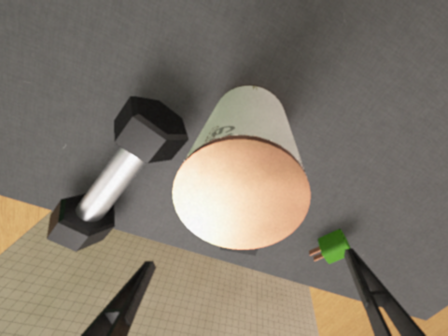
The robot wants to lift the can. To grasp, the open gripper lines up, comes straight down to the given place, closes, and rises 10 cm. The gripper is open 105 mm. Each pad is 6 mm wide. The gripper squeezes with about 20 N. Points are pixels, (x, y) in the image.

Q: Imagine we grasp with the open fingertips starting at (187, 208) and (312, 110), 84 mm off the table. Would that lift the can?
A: Yes
